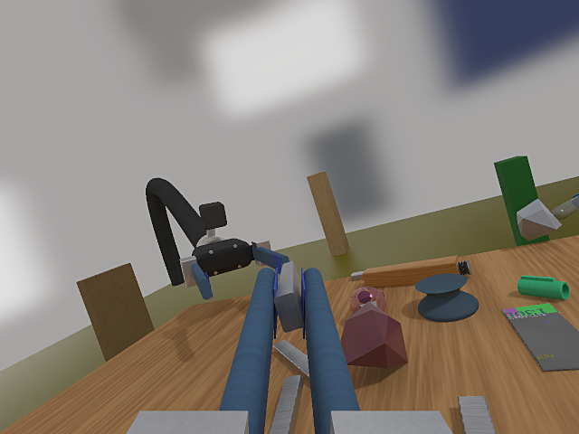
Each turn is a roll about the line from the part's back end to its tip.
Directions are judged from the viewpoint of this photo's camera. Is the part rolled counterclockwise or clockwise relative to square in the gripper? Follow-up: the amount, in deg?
17.9° counterclockwise
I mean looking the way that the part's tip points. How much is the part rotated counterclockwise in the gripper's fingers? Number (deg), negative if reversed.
+17.9
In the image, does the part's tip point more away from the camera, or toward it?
away
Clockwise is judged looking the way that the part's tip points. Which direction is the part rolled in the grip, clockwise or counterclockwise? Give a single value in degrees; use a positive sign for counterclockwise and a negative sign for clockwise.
+17.9
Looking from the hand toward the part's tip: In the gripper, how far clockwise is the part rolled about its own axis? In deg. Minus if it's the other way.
-17.9
